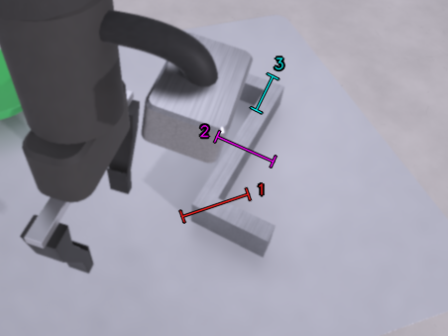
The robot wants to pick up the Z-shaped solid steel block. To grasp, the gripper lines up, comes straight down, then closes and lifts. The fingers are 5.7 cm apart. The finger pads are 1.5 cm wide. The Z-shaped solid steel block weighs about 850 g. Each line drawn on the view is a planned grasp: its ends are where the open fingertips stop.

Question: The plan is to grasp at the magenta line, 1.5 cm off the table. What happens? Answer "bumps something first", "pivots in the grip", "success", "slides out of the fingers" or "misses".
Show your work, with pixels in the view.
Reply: Open fingertips: (217, 136) and (273, 161)
Way in: clear.
The fingers overlap it by 1.1 cm from their tips.
Width at the pads: 1.5 cm
Once gripped, the pads press on it head-on.
Weight: about 850 g
Center of mass: (242, 147), 0.2 cm horizontally from the middle of where it's gripped
The pads can hold that.
Answer: success
